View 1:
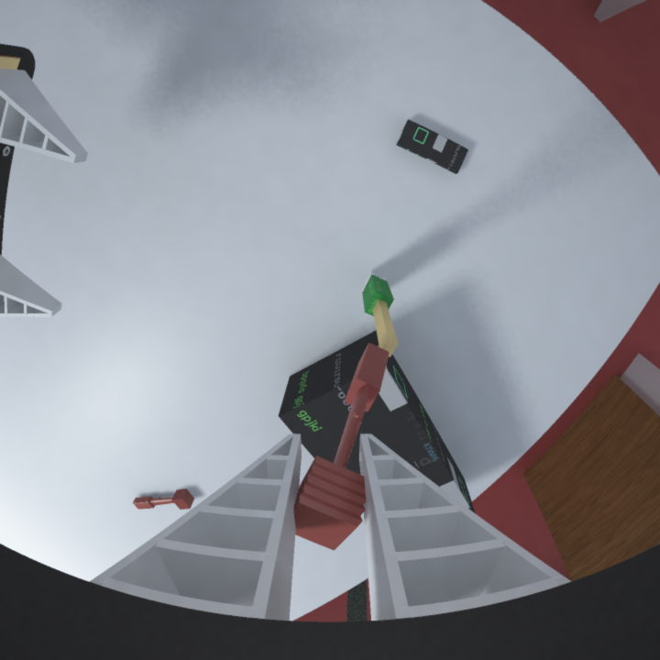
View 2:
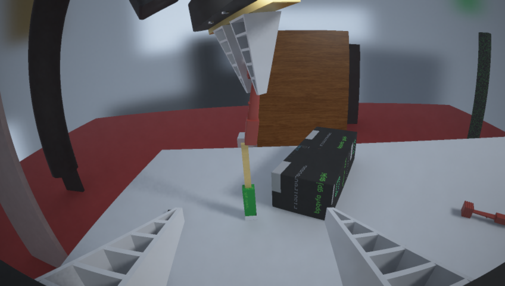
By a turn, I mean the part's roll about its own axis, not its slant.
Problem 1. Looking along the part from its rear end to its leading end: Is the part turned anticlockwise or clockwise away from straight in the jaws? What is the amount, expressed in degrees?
20° clockwise
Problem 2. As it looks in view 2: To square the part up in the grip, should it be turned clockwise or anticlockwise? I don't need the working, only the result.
anticlockwise
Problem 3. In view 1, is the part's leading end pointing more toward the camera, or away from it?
away
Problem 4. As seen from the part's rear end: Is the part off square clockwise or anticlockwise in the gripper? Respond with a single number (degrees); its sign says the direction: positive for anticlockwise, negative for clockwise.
-20
